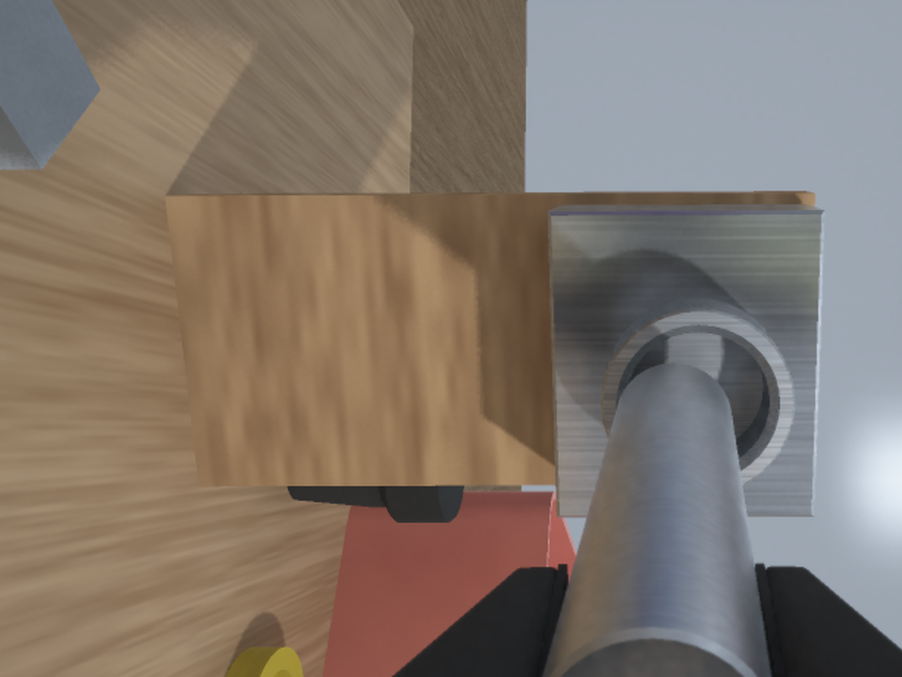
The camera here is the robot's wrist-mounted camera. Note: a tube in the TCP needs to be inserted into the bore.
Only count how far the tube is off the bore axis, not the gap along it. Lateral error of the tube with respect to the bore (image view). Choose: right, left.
Left
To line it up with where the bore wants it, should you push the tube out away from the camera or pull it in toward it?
Pull in
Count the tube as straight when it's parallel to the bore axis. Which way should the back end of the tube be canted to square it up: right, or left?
It should be canted right.
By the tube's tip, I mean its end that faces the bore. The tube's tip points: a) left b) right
b
